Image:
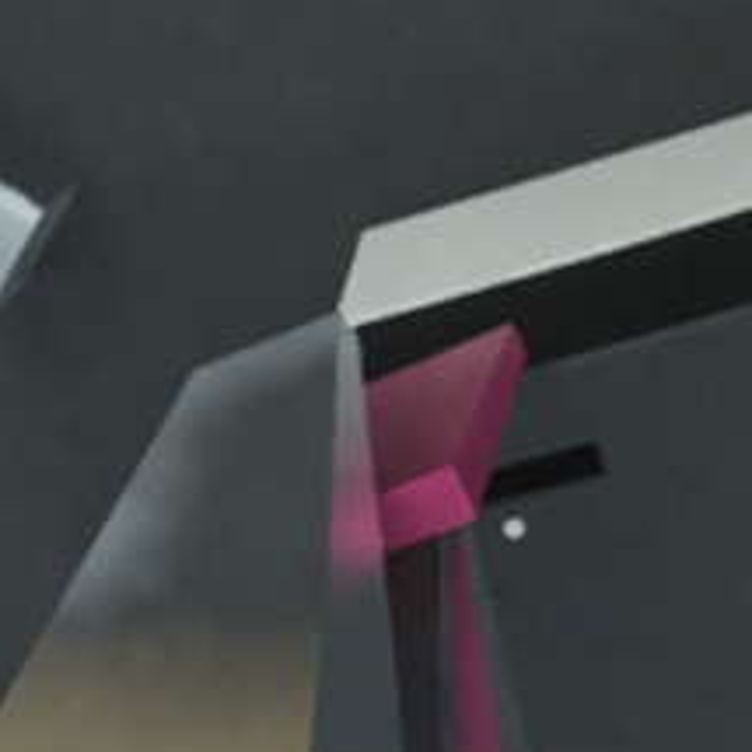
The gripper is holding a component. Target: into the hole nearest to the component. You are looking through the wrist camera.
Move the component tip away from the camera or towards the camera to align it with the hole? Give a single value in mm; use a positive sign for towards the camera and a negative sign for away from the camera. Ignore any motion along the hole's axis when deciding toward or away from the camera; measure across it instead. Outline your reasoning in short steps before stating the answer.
Tip at (418,381), hole at (500,486)
Gap along the axis ≈ 8.2 mm
Pushed straight in, it lands at (423,347)
Its miss has a component of 133.5 px towards the camera
Scale that way ≈ 8.63 px/mm
Offset = 133.5 / 8.63 = 15.5 mm
Final answer: -15.5
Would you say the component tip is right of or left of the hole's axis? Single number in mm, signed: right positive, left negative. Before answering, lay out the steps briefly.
Tip at (418,381), hole at (500,486)
Gap along the axis ≈ 8.2 mm
Pushed straight in, it lands at (423,347)
Its miss has a component of 87.5 px left
Scale that way ≈ 9.65 px/mm
Offset = 87.5 / 9.65 = 9.1 mm
Final answer: -9.1
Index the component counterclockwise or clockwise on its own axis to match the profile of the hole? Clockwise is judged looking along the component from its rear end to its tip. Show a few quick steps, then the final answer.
Across its tip, its midline runs from (411,365) to (425,396)
Matched to the hole, that would run from (413,365) to (423,397)
So it's rolled about 8° counterclockwise
Final answer: clockwise
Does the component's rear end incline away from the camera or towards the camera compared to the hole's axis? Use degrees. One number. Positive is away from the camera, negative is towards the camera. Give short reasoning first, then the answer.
Tip at (418,381)
20 mm back along its center line: (386,428)
If it were straight, that would be at (403,481)
The difference has a component of 48.7 px towards the camera
At about 10.69 px/mm, that's 48.7 / 10.69 = 4.6 mm
Its rear end leans asin(4.6 / 20) = 13° that way, so its tip points away from the camera
Final answer: -13
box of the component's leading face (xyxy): [313, 322, 526, 437]
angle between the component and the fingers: 27 degrees
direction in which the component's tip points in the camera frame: [0.20, -0.04, 0.98]
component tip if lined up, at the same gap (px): (499,526)
